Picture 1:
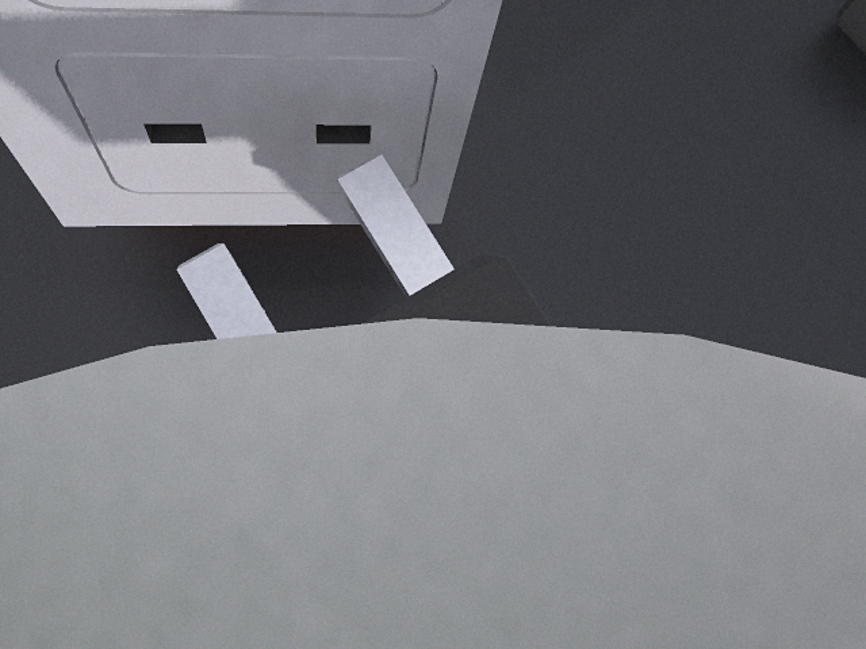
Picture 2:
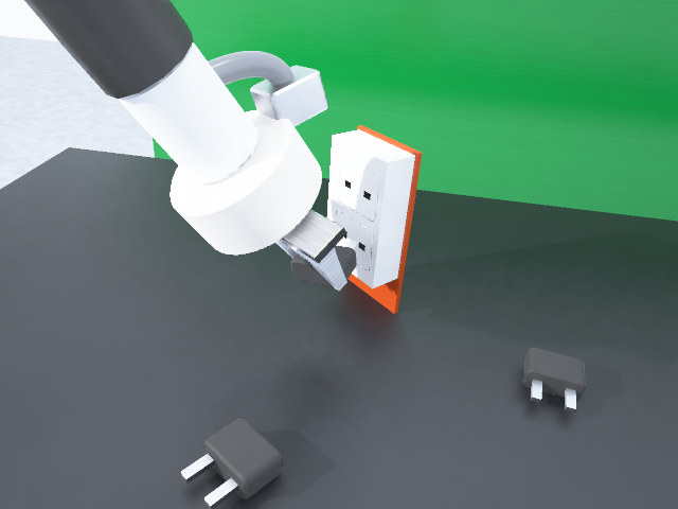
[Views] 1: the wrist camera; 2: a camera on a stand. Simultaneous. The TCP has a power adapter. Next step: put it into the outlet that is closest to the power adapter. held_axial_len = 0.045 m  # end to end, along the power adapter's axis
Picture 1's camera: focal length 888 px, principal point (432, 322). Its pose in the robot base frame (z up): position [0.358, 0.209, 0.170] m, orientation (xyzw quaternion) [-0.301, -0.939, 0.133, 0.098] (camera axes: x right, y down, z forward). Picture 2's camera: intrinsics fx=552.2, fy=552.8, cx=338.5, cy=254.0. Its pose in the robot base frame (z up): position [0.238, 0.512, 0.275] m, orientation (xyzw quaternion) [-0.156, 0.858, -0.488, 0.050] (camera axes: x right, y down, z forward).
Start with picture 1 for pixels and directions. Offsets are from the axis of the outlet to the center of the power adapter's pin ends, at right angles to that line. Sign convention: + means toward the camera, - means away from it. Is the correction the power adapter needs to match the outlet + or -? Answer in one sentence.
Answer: The correction is -.
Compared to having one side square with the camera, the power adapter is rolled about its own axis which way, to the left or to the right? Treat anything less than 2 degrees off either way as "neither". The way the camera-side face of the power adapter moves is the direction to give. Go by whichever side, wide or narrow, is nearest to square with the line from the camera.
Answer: Right
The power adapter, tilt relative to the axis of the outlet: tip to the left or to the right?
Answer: Left
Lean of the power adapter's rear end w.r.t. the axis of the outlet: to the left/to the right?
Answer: Right
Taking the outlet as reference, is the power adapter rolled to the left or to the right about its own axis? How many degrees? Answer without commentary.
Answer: 6 degrees left
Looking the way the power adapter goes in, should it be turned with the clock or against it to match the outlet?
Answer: With it
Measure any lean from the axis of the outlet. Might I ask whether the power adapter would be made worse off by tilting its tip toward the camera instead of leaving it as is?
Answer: Yes
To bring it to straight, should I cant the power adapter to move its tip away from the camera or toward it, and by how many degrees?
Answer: Tip away from the camera, 4°
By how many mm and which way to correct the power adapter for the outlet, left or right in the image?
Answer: 3 mm left
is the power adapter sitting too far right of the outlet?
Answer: yes
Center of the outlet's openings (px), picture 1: (260, 134)
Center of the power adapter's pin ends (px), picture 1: (281, 212)
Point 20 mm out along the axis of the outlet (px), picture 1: (259, 274)
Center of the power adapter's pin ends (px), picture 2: (341, 240)
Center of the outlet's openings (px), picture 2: (352, 240)
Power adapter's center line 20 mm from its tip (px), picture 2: (330, 254)
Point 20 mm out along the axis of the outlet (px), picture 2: (332, 247)
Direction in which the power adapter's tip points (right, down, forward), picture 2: [0.38, -0.53, 0.75]
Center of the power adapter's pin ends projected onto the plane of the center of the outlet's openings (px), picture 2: (355, 235)
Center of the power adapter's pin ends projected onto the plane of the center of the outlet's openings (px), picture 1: (280, 111)
